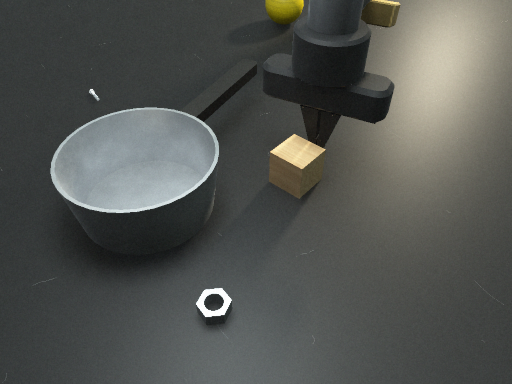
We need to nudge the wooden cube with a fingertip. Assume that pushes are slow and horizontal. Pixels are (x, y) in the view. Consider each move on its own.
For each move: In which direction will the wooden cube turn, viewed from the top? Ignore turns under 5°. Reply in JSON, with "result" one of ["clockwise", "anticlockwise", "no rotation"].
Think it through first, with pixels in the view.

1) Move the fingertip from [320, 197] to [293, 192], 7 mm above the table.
Center of mass: [296, 165]
Looking along the push, its line passes 28 mm left of the center of mass.
Pushing on the left turns it clockwise.
Answer: {"result": "clockwise"}

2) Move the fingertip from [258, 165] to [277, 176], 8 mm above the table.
Center of mass: [296, 165]
Looking along the push, its line passes 16 mm right of the center of mass.
Pushing on the right turns it counterclockwise.
Answer: {"result": "anticlockwise"}
